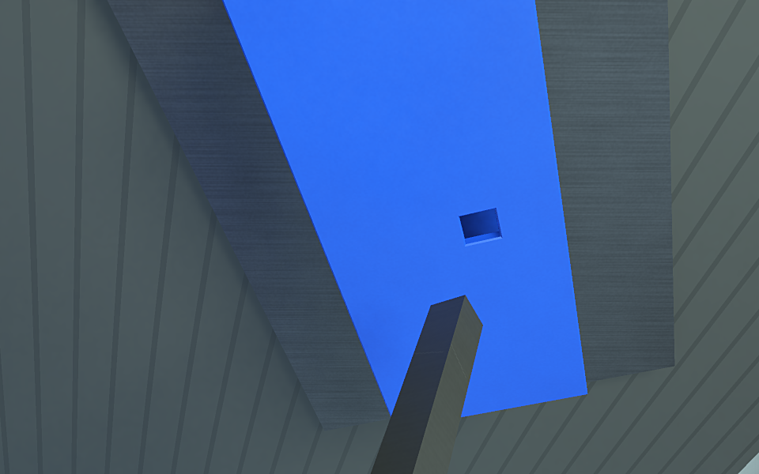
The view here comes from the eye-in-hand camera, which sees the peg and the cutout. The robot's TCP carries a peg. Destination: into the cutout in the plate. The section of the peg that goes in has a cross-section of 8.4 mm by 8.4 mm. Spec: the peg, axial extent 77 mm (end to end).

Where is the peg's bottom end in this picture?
[456, 315]
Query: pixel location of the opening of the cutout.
[480, 227]
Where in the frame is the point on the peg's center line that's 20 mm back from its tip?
[437, 379]
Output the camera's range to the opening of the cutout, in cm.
17.0 cm
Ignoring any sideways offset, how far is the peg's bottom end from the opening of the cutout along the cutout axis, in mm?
29.1 mm
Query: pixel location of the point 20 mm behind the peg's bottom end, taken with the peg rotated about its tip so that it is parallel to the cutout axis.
[467, 387]
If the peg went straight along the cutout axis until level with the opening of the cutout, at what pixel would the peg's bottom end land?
[444, 234]
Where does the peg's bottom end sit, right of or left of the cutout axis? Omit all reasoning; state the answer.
left
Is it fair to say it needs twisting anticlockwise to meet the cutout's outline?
No
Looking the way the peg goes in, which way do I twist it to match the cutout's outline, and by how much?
Clockwise, 16°
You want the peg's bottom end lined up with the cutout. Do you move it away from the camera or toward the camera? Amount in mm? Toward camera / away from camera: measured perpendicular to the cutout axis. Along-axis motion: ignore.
toward, 0.1 mm
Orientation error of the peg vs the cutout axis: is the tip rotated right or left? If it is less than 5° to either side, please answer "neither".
right
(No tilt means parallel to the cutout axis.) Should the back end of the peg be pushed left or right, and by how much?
Right, 15°
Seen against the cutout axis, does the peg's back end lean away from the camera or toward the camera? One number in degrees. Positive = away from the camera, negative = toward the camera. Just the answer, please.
-8
